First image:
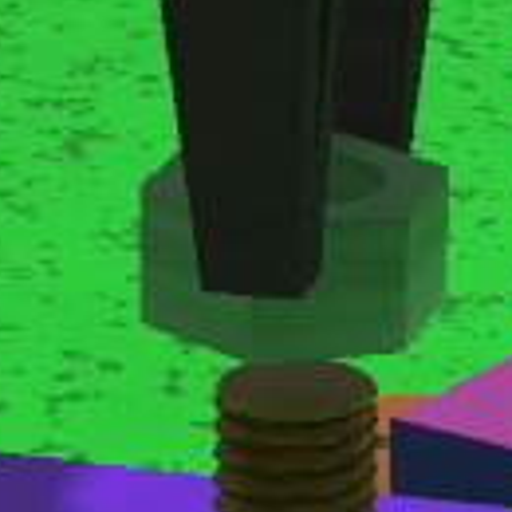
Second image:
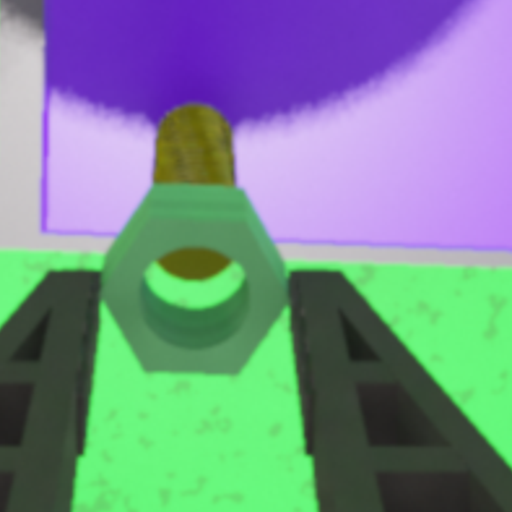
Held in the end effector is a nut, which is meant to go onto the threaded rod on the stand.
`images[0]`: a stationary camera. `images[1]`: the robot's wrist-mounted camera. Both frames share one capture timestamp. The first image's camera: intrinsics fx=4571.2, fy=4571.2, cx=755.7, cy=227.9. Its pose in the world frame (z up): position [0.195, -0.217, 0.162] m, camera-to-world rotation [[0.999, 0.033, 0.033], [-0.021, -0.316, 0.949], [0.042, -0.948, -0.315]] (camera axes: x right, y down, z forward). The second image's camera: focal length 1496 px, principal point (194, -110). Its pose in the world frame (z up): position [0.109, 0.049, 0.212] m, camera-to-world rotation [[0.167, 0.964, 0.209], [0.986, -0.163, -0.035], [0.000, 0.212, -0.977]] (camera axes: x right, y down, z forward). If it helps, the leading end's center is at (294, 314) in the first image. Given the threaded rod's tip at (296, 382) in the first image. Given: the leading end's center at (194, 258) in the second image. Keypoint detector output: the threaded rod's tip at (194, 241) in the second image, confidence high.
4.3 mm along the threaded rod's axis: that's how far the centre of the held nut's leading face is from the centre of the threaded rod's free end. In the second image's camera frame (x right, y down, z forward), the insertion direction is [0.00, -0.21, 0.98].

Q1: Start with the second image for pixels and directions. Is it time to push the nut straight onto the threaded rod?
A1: Yes. It's lined up and straight, so slide it straight on.
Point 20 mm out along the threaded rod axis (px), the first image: (299, 57)
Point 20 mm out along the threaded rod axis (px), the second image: (194, 338)
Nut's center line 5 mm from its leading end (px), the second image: (194, 281)
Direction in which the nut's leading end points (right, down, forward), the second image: [0.00, -0.21, 0.98]
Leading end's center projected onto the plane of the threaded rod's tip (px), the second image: (194, 239)
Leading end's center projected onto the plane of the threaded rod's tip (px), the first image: (293, 382)
